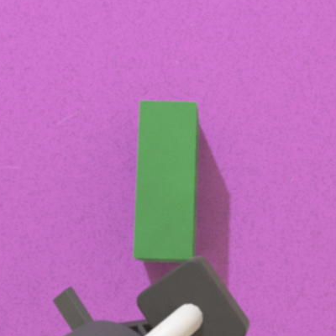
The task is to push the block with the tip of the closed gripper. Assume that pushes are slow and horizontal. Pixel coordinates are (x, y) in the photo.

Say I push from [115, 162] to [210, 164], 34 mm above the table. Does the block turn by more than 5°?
Yes.
